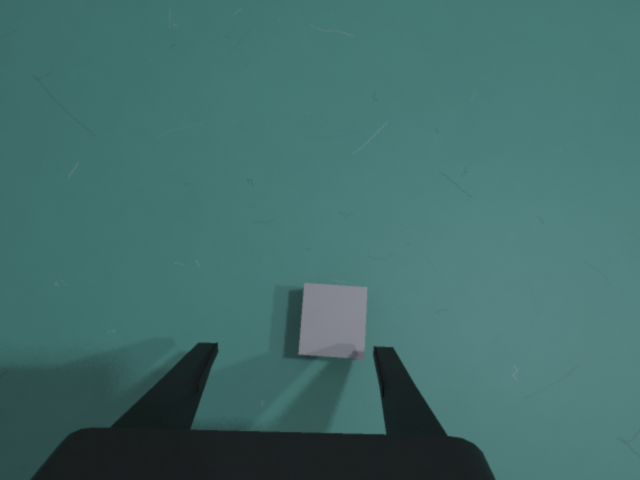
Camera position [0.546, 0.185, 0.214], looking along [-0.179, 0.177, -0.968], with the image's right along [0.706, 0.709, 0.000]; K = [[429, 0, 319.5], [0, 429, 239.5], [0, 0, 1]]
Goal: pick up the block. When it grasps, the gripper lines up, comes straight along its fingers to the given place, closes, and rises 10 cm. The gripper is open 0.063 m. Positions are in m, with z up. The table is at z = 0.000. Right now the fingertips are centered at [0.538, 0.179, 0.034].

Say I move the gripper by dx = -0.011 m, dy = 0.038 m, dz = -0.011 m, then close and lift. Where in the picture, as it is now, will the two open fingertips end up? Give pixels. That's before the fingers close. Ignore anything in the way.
[269, 268] and [409, 271]

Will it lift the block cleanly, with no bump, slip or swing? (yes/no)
no

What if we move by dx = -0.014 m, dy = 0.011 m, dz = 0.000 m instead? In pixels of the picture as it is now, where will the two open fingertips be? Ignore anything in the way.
[214, 304] and [365, 307]
